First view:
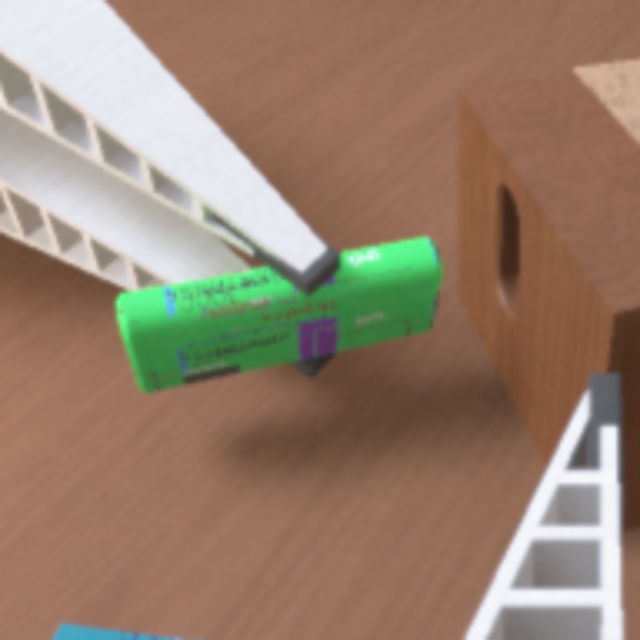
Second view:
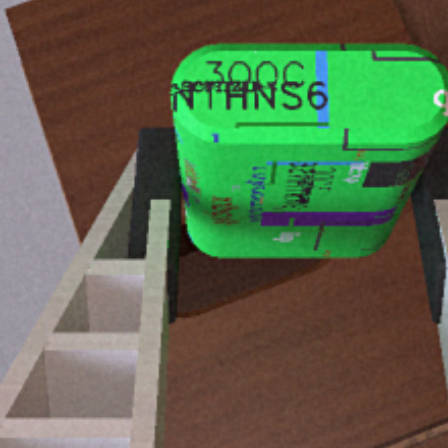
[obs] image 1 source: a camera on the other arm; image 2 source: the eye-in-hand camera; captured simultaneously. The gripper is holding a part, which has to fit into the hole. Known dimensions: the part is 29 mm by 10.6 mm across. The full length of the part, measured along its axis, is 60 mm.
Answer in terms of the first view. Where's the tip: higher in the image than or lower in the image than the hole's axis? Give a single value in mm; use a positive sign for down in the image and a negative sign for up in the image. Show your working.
Tip at (432, 285), hole at (506, 252)
Gap along the axis ≈ 15.9 mm
Pushed straight in, it lands at (502, 270)
Its miss has a component of 16.7 px down in the image
Scale that way ≈ 4.59 px/mm
Offset = 16.7 / 4.59 = 3.6 mm
Final answer: 3.6
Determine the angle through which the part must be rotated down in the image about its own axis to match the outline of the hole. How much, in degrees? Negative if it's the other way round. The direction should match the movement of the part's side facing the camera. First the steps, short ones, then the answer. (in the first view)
Across its tip, its midline runs from (427, 269) to (438, 300)
Matched to the hole, that would run from (427, 273) to (438, 296)
So it's rolled about 20° down in the image
Final answer: -20
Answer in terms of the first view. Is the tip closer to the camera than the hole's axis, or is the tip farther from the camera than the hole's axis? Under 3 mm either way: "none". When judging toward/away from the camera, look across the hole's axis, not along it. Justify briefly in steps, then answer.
Tip at (432, 285), hole at (506, 252)
Gap along the axis ≈ 15.9 mm
Pushed straight in, it lands at (502, 270)
Its miss has a component of 7.6 px farther from the camera
Scale that way ≈ 1.33 px/mm
Offset = 7.6 / 1.33 = 5.7 mm
Final answer: Farther
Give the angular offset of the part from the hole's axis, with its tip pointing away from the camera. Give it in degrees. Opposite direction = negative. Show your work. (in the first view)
If it were straight, the part would be seen about 77° from end-on
It's seen about 77° from end-on
Its tail end leans 77 - 77 = 0°
Final answer: 0
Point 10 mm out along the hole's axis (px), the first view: (462, 261)
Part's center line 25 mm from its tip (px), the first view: (314, 309)
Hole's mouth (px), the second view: (240, 246)
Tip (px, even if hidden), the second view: (288, 221)
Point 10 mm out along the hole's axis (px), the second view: (240, 232)
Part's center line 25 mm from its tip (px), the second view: (297, 177)
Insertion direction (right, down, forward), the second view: [0.00, 0.41, 0.91]
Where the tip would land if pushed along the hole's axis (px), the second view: (284, 245)
